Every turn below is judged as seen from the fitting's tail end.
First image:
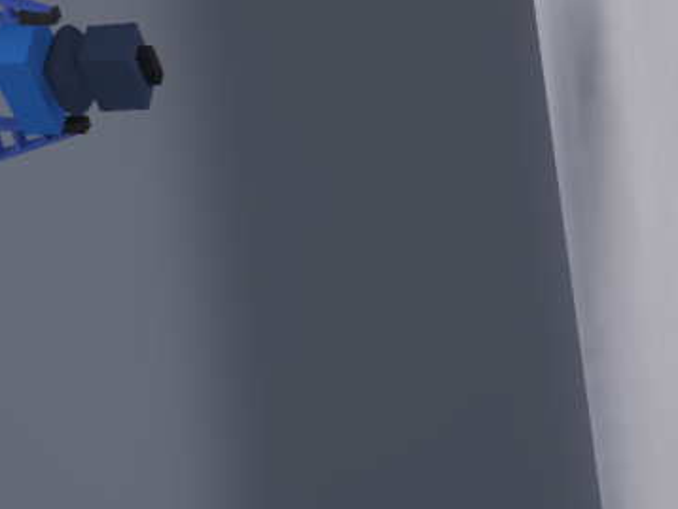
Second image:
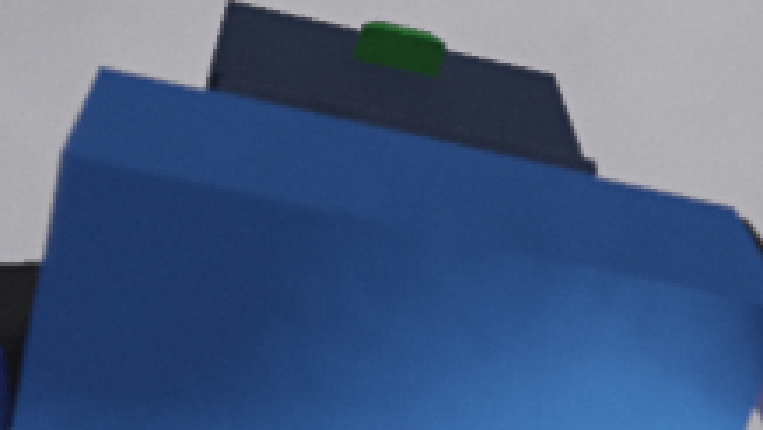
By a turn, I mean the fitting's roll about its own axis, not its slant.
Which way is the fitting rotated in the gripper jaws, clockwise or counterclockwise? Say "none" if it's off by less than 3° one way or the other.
clockwise
